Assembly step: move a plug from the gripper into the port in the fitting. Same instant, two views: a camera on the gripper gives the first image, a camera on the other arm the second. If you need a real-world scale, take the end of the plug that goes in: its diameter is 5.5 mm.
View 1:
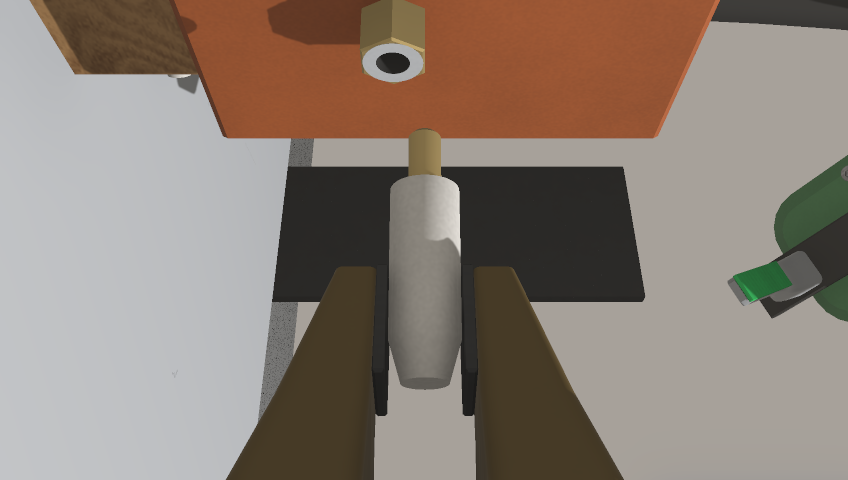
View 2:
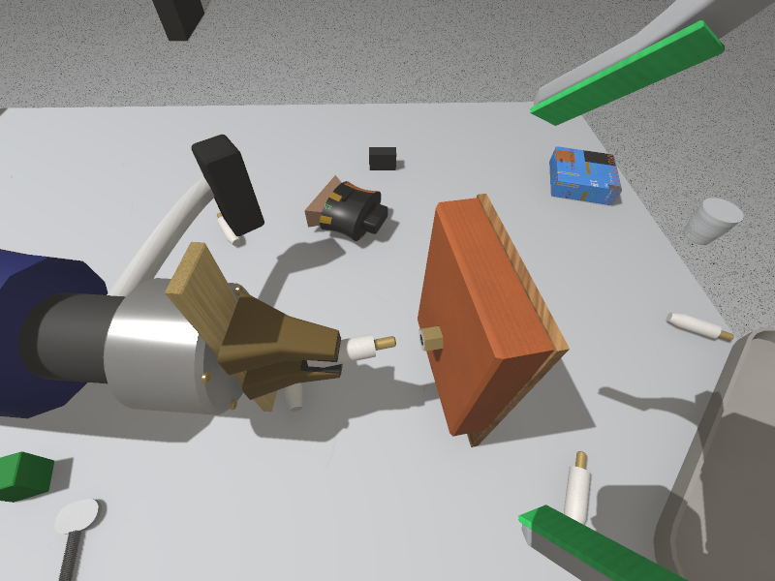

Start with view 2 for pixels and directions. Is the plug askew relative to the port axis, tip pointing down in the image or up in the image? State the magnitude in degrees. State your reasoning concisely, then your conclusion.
Tip at (395, 341)
20 mm back along its center line: (355, 348)
If it were straight, that would be at (355, 347)
The difference has a component of 1.2 px down in the image
At about 2.07 px/mm, that's 1.2 / 2.07 = 0.6 mm
Its tail end leans asin(0.6 / 20) = 2° that way, so its tip points up in the image
Final answer: 2° up

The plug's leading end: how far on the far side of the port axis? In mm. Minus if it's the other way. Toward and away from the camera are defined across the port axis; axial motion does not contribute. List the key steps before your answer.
View 2: tip at (395, 341), port at (421, 340)
View 1: tip at (424, 133), port at (392, 63)
Let g be the gap along the axis, d the offset away from view 2's camera, and s the offset downward in view 2
s ≈ -1.7 mm
In view 2 it looks 12.9 mm out along the axis: 0.98 g + 0.2 d = 12.9
In view 1 it looks 5.7 mm across the axis (right is positive): -0.91 d - 0.4 s = 5.7
Solving: g = 14.3 mm, d = -5.5 mm
Final answer: -5.5

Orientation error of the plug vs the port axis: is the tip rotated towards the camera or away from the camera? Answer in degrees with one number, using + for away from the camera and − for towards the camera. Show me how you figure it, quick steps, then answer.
If it were straight, the plug would be seen about 83° from end-on
It's seen about 82° from end-on
Its tail end leans 83 - 82 = 1° towards the camera, so its tip points away from the camera
Final answer: 1
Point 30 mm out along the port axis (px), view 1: (389, 212)
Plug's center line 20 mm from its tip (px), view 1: (424, 240)
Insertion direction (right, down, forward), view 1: [0.00, -0.90, 0.44]
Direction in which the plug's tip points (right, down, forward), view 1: [0.00, -0.91, 0.41]
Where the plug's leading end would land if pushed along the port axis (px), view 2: (423, 336)
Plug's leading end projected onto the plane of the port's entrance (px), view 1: (424, 66)
